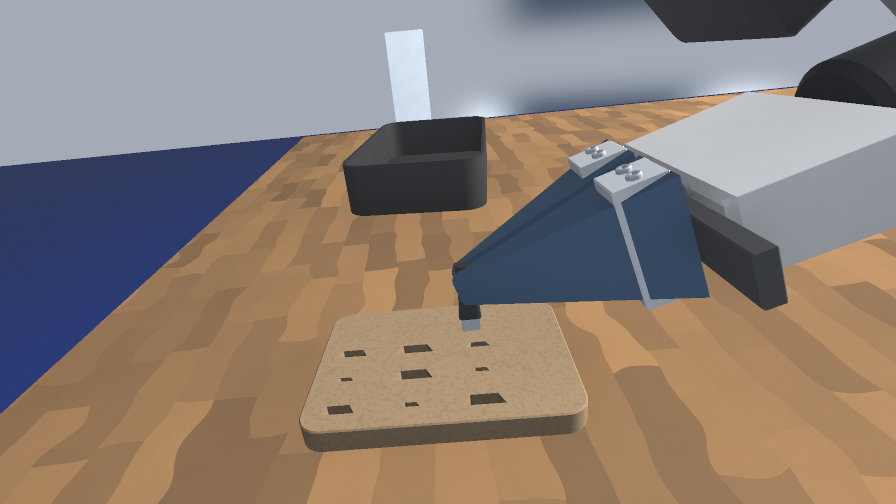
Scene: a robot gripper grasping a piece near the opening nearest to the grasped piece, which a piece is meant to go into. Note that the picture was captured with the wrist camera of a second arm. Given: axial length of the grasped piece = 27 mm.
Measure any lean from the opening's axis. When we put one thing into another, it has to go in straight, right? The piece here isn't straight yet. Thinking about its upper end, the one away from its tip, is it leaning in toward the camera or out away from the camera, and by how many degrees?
Out away from the camera, 2 degrees.
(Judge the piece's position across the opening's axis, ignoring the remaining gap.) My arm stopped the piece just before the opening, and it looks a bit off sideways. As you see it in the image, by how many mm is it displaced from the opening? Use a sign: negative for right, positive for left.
+2 mm
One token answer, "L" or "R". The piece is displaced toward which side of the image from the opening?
L
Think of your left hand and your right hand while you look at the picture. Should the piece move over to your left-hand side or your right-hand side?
It should move over to the right-hand side.
